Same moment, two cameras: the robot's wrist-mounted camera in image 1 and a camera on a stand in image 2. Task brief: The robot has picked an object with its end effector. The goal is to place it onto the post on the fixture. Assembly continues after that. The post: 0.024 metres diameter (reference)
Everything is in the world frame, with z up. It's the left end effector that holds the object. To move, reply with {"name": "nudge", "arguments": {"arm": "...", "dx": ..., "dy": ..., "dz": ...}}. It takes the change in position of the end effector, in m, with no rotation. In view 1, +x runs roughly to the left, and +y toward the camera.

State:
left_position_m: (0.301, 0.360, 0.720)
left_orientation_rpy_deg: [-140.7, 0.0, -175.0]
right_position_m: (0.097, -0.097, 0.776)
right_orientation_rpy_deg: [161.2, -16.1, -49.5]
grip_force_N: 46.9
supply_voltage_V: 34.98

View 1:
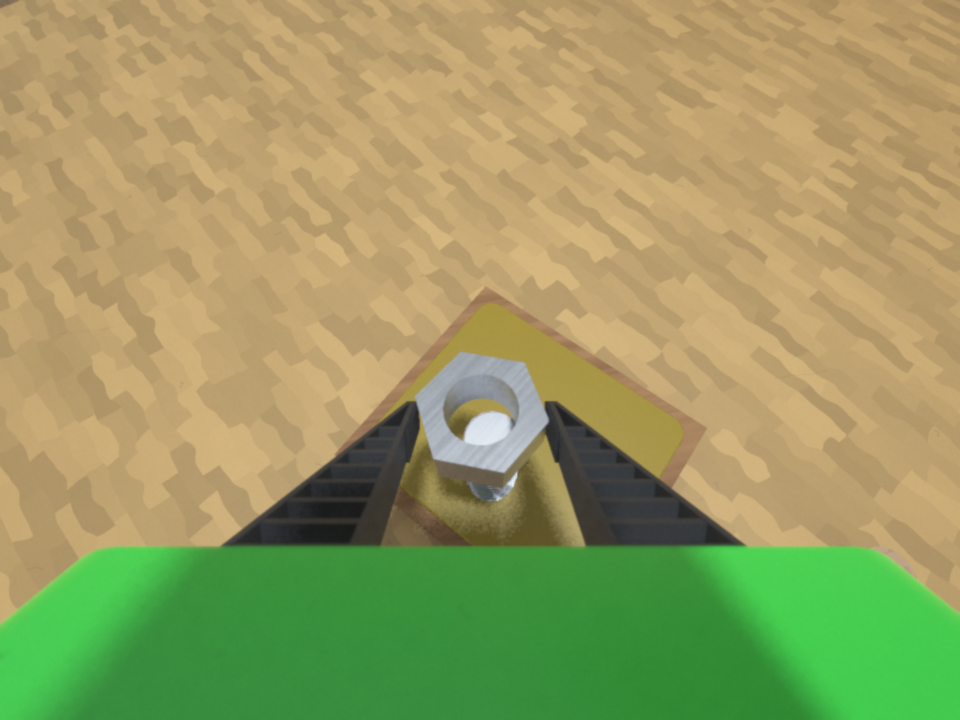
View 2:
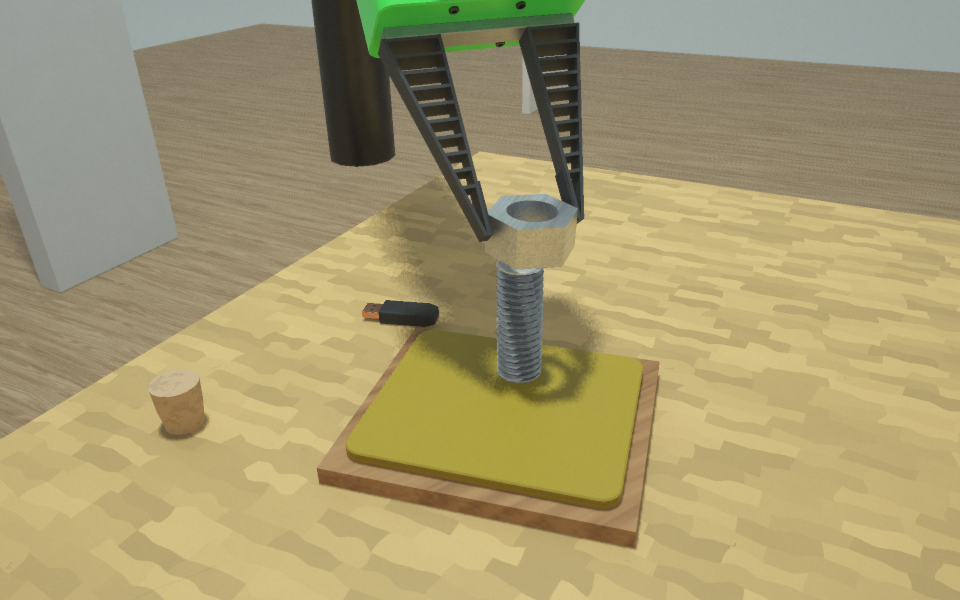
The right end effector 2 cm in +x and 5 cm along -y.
{"name": "nudge", "arguments": {"arm": "right", "dx": 0.020, "dy": -0.050, "dz": 0.000}}
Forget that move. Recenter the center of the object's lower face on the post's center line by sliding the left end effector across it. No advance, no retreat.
{"name": "nudge", "arguments": {"arm": "left", "dx": -0.005, "dy": 0.001, "dz": 0.000}}
